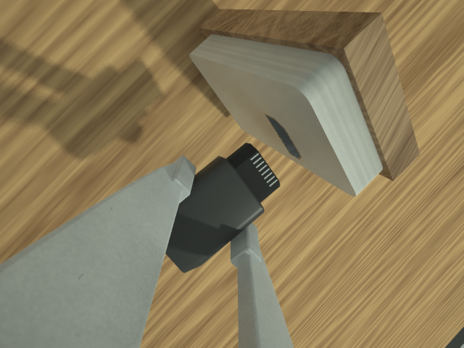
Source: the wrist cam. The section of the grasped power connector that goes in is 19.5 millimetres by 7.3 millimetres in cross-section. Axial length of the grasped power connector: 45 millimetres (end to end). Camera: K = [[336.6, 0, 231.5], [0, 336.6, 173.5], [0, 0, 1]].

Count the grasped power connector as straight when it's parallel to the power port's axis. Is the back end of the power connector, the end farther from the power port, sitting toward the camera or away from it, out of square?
Toward the camera

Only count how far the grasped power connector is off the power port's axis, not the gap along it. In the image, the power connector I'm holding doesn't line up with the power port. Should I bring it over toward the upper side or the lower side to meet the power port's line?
upper

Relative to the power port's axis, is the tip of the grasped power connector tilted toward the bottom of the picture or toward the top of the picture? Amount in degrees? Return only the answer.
Down, 4 degrees

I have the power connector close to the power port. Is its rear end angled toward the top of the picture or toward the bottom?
Top

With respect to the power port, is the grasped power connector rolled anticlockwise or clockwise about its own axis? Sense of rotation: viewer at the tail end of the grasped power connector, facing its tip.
Anticlockwise

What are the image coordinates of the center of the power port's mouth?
(285, 139)

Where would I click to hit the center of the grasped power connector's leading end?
(265, 164)

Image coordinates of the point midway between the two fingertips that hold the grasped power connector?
(214, 199)

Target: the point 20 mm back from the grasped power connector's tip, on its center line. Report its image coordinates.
(221, 200)

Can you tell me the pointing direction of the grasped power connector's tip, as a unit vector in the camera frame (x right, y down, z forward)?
[0.77, -0.63, 0.13]

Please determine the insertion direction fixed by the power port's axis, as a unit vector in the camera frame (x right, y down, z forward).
[0.72, -0.69, 0.08]

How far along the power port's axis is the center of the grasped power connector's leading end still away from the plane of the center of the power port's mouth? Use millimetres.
12 mm

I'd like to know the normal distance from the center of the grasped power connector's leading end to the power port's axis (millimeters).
2 mm
